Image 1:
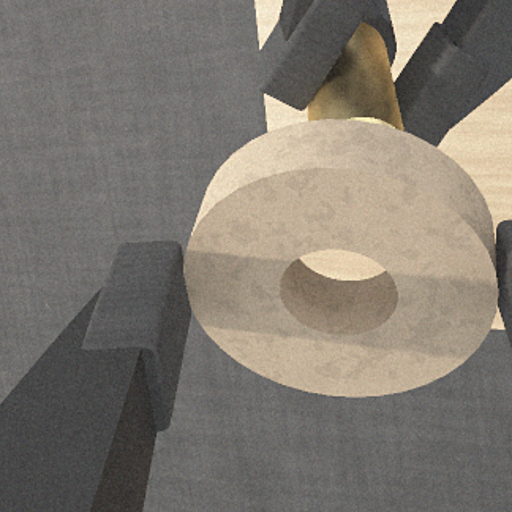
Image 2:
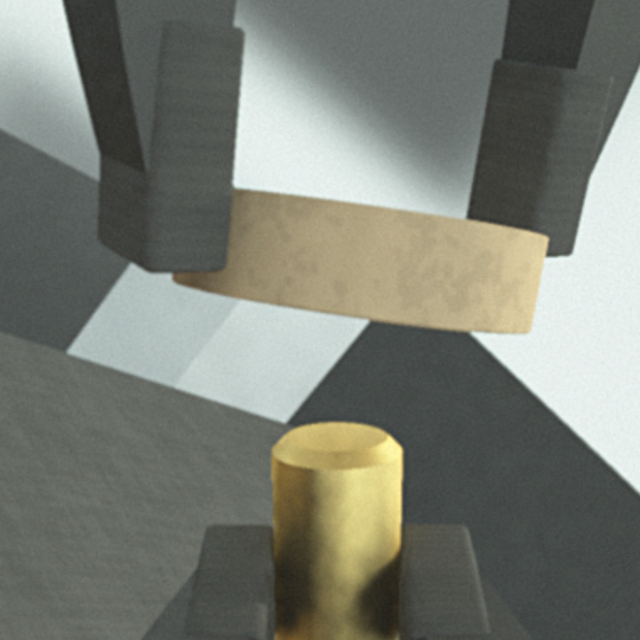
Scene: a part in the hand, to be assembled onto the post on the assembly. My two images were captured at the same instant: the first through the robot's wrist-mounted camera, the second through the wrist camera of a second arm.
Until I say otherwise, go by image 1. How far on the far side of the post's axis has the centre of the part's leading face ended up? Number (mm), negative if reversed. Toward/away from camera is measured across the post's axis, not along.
+2
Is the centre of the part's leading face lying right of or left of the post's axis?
Left
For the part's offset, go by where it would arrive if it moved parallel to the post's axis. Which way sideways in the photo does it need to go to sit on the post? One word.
right
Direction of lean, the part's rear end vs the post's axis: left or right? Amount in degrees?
9° left
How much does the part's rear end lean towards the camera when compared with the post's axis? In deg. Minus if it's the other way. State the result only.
+1
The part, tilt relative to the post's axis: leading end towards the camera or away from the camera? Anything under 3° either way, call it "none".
none
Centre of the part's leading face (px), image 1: (345, 240)
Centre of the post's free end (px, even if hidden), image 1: (360, 164)
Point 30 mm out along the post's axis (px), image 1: (376, 277)
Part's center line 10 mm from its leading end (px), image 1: (340, 281)
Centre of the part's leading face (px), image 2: (351, 305)
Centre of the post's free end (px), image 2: (336, 436)
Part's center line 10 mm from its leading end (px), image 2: (361, 234)
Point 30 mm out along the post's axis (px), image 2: (336, 222)
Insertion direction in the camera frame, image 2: [0.00, 0.96, 0.28]
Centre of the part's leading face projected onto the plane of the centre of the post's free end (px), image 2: (351, 428)
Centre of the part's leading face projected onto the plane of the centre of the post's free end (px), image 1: (338, 175)
